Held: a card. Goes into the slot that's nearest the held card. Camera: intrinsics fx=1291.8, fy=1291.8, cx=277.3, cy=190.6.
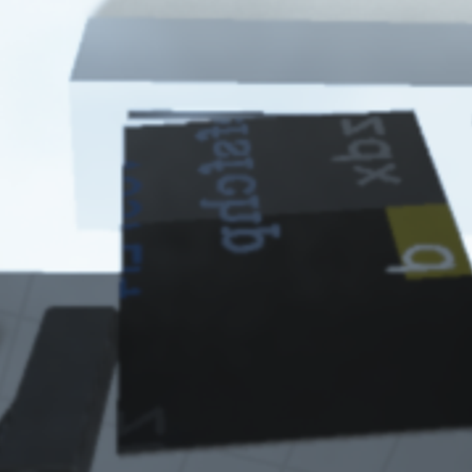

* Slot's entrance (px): (266, 116)
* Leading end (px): (269, 118)
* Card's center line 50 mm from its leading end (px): (297, 277)
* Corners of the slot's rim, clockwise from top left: (130, 110), (402, 114), (401, 123), (130, 119)
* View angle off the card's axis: 29°
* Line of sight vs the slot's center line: 25°
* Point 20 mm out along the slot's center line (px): (268, 162)
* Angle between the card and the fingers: 9°
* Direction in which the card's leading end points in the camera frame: [-0.09, -0.53, 0.84]
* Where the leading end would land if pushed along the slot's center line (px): (267, 79)
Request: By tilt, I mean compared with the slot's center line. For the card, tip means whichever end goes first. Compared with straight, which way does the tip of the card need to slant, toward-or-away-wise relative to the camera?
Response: Away from the camera
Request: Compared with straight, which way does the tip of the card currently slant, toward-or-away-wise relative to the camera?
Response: Toward the camera
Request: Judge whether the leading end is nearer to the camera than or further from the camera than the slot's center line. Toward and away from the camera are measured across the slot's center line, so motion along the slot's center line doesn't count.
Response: Nearer
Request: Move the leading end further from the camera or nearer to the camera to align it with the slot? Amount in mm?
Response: Further, 8.0 mm
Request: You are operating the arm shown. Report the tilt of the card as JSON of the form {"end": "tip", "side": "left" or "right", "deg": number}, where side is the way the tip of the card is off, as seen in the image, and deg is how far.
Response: {"end": "tip", "side": "left", "deg": 4}
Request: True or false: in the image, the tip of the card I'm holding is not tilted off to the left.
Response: False
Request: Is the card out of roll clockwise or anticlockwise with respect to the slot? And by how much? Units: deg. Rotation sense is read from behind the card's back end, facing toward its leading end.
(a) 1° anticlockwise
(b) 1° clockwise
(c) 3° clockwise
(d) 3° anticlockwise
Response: d
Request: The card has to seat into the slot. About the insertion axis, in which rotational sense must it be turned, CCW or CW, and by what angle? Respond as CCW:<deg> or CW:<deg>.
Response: CW:3
